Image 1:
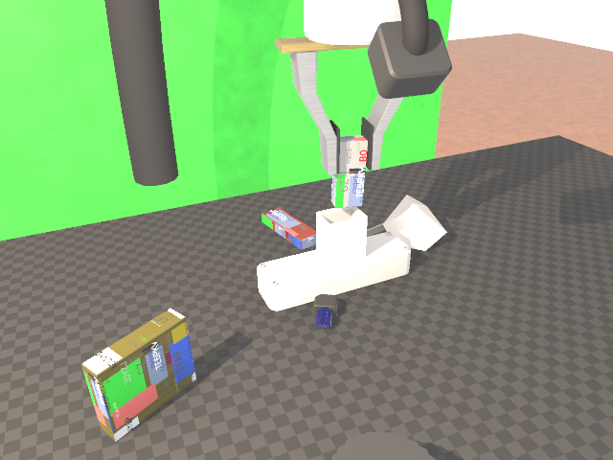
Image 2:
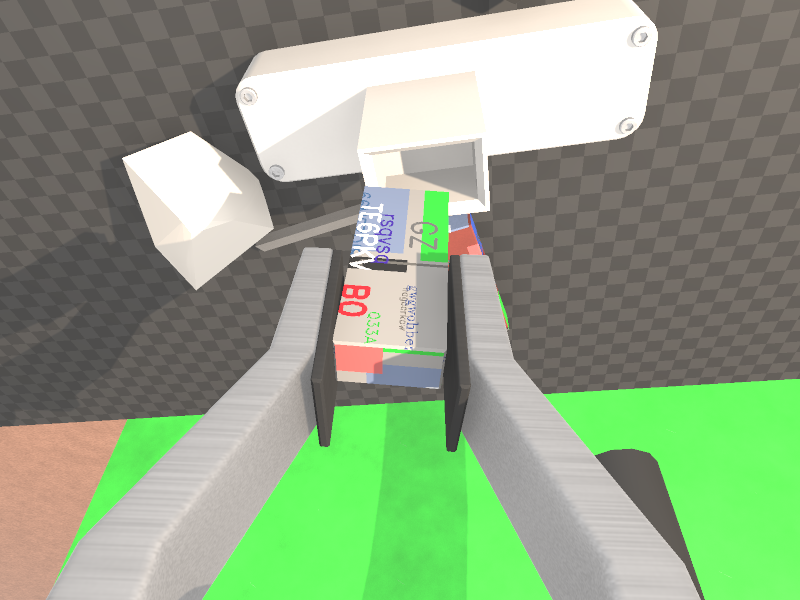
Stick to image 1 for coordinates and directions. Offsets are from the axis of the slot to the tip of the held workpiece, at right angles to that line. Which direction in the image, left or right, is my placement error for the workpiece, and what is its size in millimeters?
Right, 3.9 mm

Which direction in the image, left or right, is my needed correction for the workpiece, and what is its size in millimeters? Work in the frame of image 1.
Left, 3.9 mm

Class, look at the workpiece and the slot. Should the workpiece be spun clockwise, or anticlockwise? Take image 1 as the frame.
anticlockwise

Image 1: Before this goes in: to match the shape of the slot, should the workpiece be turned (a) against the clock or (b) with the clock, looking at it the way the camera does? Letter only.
a

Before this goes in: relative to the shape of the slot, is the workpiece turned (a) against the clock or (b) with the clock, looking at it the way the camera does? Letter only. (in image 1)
b

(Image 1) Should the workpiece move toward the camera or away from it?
toward

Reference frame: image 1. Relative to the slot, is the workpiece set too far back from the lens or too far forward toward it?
Too far back from the lens, 6.5 mm.

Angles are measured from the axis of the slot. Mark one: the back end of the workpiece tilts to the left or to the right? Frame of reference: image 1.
right
